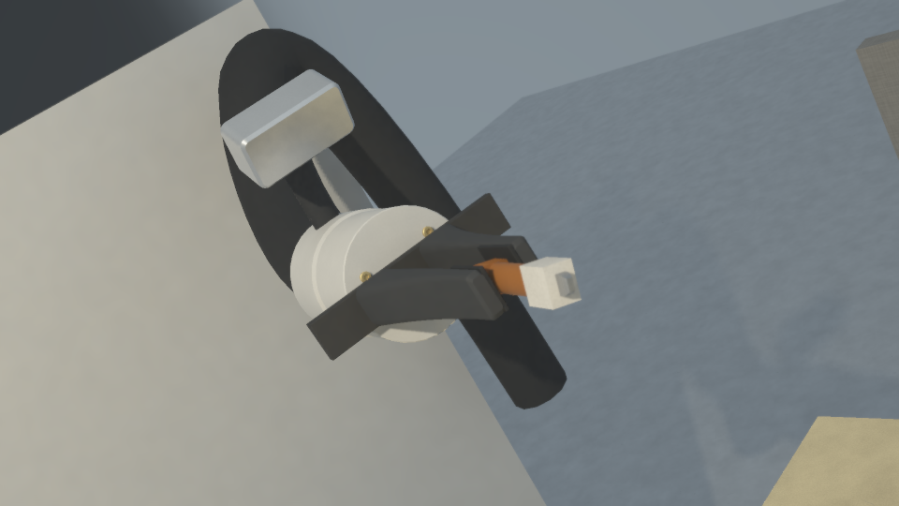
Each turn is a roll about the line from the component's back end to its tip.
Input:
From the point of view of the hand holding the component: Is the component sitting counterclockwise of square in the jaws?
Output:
Yes
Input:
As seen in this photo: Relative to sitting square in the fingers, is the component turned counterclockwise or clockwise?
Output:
Clockwise
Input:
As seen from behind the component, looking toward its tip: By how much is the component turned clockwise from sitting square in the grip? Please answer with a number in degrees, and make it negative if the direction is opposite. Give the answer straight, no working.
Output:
-18.2
